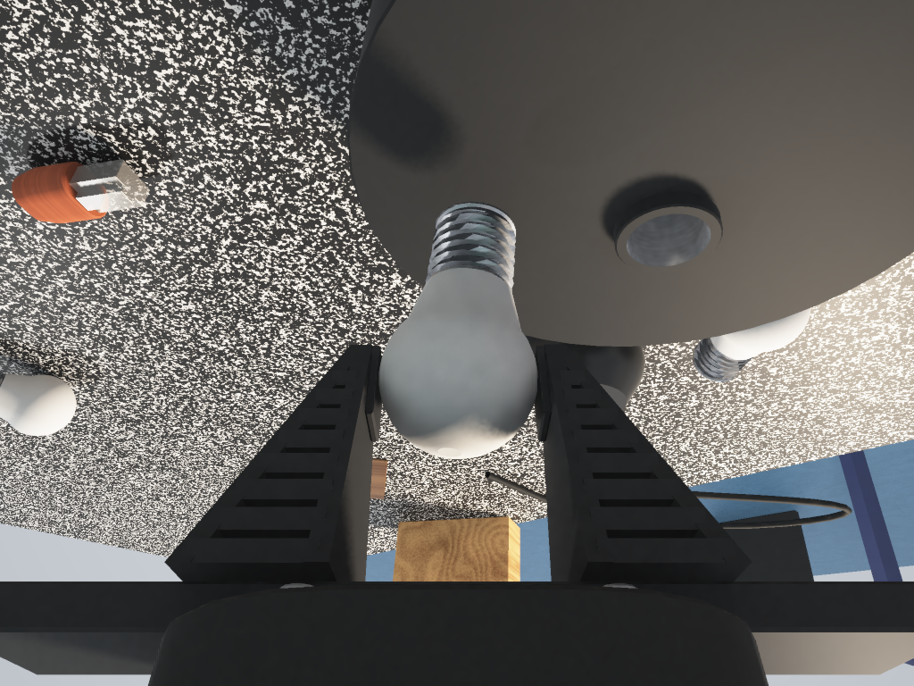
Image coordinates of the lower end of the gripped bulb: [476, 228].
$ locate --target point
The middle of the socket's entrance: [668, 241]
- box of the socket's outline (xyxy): [626, 213, 710, 266]
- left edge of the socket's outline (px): [626, 245]
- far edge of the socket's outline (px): [664, 266]
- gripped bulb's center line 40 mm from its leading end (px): [455, 404]
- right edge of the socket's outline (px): [710, 238]
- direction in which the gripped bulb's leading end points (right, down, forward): [0.10, -0.85, 0.52]
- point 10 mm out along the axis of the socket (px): [673, 277]
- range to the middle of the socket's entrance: 14.8 cm
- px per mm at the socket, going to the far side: 3.0
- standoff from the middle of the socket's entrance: 6.8 mm
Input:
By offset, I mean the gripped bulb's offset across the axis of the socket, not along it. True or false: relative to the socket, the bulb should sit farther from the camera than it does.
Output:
True
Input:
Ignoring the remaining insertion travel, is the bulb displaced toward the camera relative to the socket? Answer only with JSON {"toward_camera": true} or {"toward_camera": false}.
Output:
{"toward_camera": true}
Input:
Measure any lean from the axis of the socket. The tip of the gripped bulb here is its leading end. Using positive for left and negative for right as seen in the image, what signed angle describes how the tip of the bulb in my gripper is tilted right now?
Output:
-3°
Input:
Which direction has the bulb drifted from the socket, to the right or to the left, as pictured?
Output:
It has drifted to the left.
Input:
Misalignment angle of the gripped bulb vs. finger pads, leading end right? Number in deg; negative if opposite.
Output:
6
